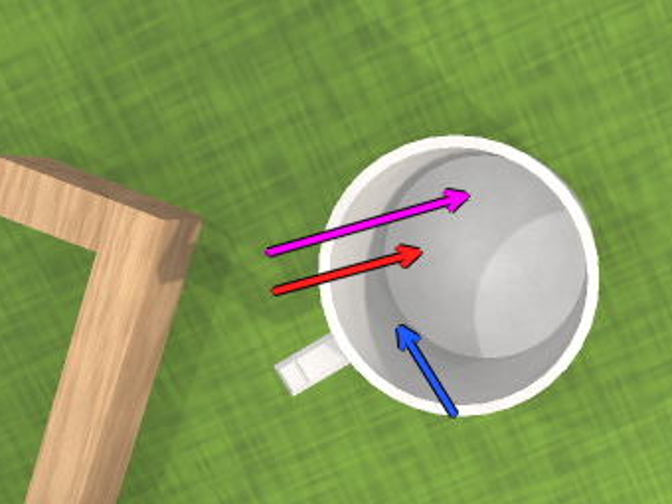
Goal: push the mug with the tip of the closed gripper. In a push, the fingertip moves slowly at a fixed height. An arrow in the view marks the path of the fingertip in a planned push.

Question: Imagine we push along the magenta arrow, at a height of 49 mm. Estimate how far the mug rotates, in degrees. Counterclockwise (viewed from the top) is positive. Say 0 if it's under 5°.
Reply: -37
